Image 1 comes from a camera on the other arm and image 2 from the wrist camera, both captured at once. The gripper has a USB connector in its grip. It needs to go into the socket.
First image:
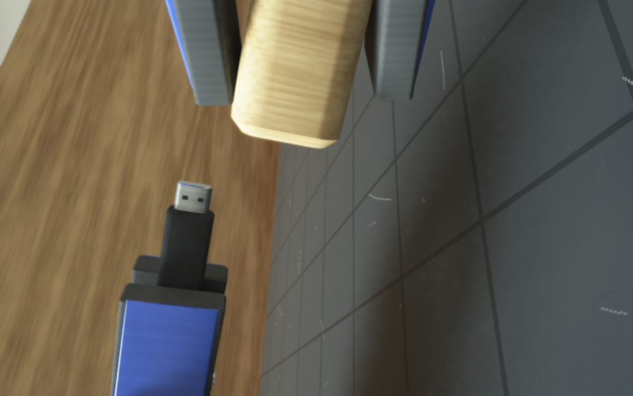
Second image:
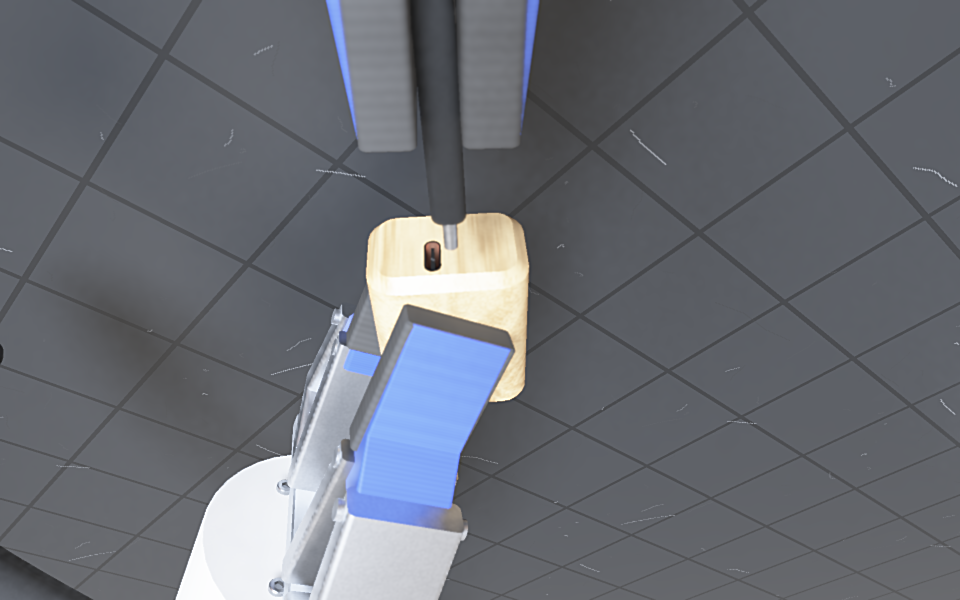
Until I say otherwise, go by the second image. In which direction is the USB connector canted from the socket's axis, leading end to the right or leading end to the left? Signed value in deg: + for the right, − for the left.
0
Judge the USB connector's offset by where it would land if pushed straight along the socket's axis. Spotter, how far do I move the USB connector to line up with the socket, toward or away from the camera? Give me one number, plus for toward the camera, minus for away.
-14.0 mm
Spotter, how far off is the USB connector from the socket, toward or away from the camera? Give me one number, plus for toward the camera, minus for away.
+14.0 mm
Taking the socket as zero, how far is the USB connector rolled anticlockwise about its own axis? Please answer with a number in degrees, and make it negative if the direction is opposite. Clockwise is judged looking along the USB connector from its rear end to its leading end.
0
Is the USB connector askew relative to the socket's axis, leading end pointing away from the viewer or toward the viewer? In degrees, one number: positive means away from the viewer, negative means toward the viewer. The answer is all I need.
0
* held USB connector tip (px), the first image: (195, 184)
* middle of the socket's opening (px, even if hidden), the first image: (266, 128)
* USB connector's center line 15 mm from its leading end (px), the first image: (186, 240)
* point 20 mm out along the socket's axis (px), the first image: (251, 209)
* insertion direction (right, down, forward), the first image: [0.22, -0.93, -0.30]
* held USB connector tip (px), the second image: (450, 235)
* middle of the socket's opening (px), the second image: (432, 256)
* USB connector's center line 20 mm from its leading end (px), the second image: (442, 139)
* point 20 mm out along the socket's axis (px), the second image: (425, 177)
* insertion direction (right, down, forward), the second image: [0.02, 0.69, 0.72]
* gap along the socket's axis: 17.4 mm
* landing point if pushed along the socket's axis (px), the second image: (455, 303)
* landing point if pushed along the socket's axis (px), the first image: (206, 113)
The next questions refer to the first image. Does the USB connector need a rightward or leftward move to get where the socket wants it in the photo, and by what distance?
Rightward, 14.0 mm
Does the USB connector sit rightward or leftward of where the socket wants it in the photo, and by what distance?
Leftward, 14.0 mm
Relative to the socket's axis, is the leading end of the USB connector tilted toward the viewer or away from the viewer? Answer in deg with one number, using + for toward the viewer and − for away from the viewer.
0
